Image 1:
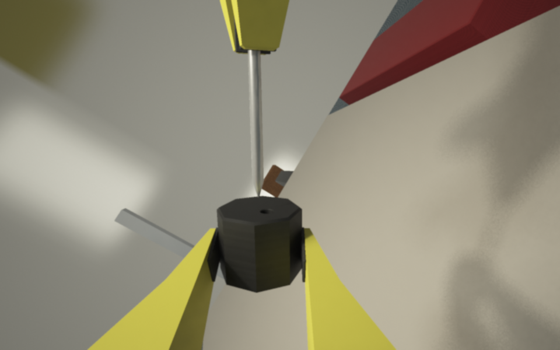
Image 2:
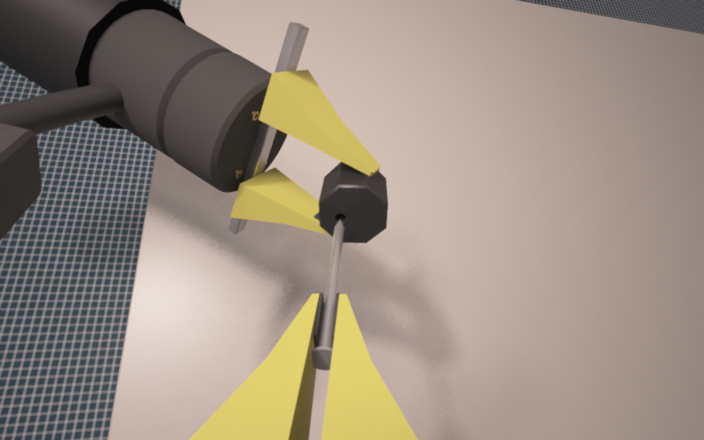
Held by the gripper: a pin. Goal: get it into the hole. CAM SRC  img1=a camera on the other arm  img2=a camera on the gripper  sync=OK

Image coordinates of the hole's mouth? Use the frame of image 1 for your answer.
(266, 211)
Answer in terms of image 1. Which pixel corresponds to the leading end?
(258, 196)
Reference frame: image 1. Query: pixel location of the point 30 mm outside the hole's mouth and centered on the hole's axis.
(264, 134)
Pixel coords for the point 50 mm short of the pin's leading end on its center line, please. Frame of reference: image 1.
(254, 59)
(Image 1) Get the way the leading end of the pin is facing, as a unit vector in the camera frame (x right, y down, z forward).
[0.01, 0.98, 0.22]
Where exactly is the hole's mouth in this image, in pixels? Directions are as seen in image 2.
(340, 218)
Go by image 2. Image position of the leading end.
(340, 220)
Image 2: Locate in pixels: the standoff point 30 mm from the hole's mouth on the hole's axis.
(335, 258)
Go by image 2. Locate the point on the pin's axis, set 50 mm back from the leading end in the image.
(331, 299)
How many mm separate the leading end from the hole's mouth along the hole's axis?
6.2 mm
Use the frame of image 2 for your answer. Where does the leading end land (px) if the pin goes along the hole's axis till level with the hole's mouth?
(341, 213)
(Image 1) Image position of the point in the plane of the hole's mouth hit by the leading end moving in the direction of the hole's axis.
(259, 212)
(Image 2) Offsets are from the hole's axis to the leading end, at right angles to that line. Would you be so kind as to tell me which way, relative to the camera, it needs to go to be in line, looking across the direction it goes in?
Away from the camera
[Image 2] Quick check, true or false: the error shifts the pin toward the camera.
True
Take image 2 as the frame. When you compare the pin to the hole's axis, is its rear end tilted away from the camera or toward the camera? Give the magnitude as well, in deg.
0°
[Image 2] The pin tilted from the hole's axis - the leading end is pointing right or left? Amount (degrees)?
0°
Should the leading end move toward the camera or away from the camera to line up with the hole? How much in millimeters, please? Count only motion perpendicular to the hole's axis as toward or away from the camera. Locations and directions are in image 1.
away, 0.6 mm
